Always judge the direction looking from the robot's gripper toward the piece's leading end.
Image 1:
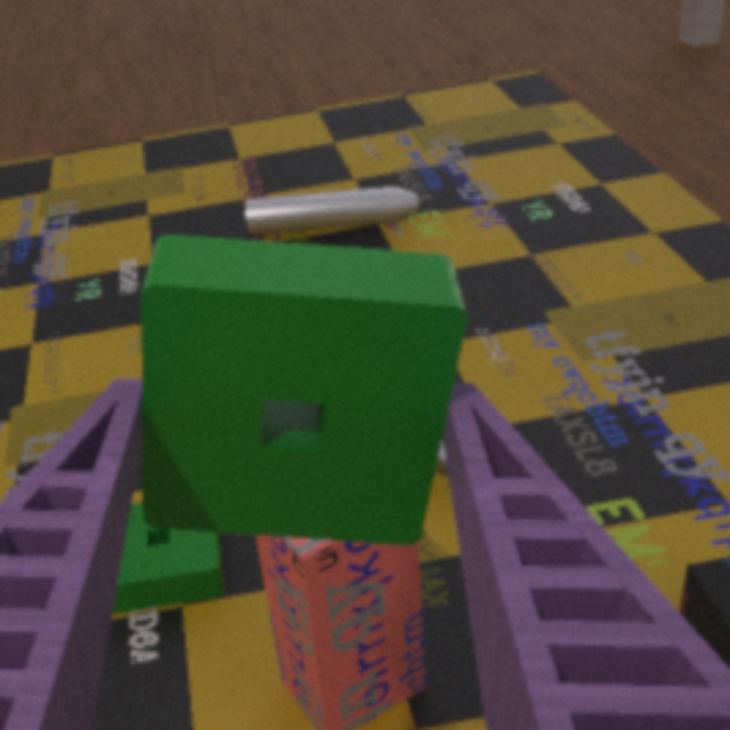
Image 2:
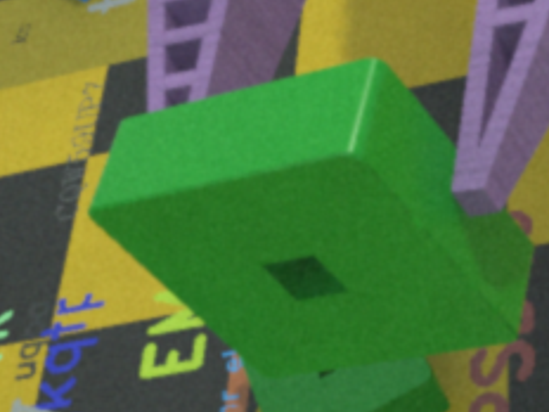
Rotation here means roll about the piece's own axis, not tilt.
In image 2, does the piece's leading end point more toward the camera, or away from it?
toward
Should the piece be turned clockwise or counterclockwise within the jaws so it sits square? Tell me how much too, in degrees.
counterclockwise, 4°
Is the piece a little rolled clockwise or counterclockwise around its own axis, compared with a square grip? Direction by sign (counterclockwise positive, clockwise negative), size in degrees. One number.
-4
